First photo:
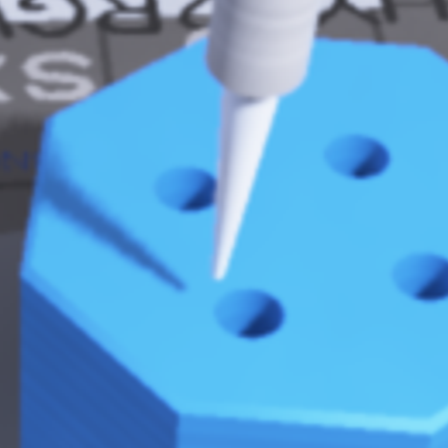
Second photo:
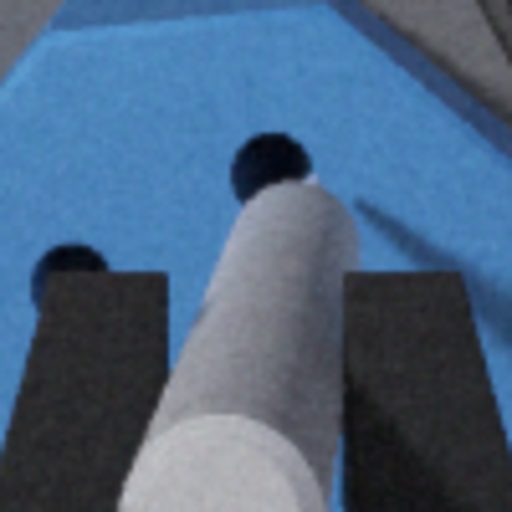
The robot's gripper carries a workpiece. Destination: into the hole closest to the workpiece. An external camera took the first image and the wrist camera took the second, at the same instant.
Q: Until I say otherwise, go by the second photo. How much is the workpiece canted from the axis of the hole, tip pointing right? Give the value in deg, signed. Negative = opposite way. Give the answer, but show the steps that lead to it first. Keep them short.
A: Tip at (313, 181)
50 mm back along its center line: (276, 322)
If it were straight, that would be at (334, 354)
The difference has a component of 57.8 px left
At about 16.29 px/mm, that's 57.8 / 16.29 = 3.5 mm
Its tail end leans asin(3.5 / 50) = 4° that way, so its tip points right
=> 4
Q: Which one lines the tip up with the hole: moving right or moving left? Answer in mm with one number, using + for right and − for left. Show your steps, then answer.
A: Tip at (313, 181), hole at (271, 175)
Gap along the axis ≈ 5.2 mm
Pushed straight in, it lands at (312, 169)
Its miss has a component of 40.8 px right
Scale that way ≈ 11.75 px/mm
Offset = 40.8 / 11.75 = 3.5 mm
=> -3.5
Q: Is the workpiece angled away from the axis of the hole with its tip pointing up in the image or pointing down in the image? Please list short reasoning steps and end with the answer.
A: Tip at (313, 181)
50 mm back along its center line: (276, 322)
If it were straight, that would be at (334, 354)
The difference has a component of 31.0 px up in the image
At about 17.2 px/mm, that's 31.0 / 17.2 = 1.8 mm
Its tail end leans asin(1.8 / 50) = 2° that way, so its tip points down in the image
=> down
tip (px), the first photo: (217, 274)
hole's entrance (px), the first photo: (249, 313)
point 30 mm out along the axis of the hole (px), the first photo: (271, 81)
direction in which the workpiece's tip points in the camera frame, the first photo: [-0.11, 0.69, 0.72]
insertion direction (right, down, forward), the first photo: [-0.04, 0.73, 0.69]
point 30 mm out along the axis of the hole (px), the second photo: (274, 261)
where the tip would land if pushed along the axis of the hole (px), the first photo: (214, 311)
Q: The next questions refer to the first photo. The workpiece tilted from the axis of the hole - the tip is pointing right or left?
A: left
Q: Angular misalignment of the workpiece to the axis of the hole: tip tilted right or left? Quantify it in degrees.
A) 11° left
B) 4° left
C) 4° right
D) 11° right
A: B
